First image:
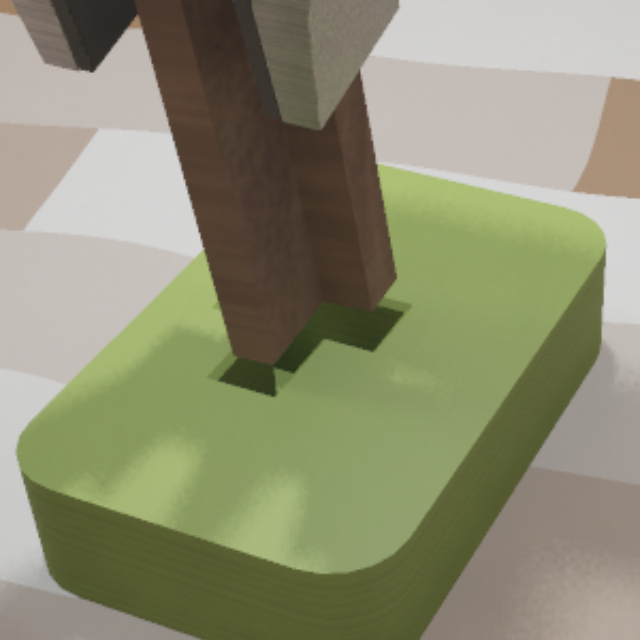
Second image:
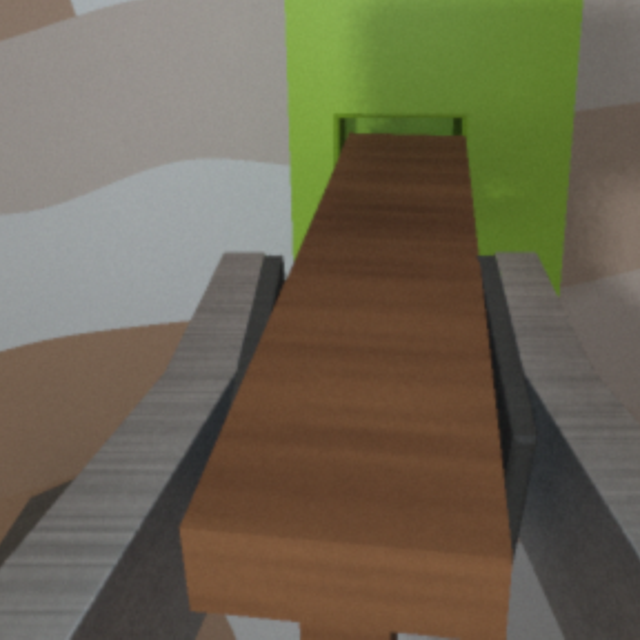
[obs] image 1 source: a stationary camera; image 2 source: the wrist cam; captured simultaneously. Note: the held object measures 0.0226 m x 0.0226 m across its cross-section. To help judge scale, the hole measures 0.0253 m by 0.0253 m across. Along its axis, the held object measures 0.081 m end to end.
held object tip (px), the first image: (292, 311)
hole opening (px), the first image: (288, 333)
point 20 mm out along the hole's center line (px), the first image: (275, 215)
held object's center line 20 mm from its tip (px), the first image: (264, 193)
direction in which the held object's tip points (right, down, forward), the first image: [0.10, 0.70, 0.70]
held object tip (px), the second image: (406, 187)
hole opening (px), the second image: (399, 178)
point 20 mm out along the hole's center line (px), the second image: (401, 218)
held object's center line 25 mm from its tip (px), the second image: (398, 253)
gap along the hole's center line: 4.5 mm
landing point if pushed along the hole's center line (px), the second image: (405, 179)
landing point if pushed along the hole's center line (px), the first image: (295, 337)
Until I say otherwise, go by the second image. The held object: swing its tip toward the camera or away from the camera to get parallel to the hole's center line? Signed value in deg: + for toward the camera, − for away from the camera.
-3
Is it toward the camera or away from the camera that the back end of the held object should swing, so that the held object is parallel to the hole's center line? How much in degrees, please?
3° toward
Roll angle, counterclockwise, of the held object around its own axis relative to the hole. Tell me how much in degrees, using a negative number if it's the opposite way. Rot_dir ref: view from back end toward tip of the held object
0
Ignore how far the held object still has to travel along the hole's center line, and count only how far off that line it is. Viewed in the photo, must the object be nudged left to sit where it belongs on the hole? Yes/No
Yes
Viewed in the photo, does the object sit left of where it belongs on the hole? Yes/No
No
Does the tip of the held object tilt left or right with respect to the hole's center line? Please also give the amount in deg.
5° right
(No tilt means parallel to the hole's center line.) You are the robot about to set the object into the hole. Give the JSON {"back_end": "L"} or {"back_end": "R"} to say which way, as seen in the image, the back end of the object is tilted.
{"back_end": "L"}
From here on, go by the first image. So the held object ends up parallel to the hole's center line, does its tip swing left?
yes
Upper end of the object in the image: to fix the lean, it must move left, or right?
right
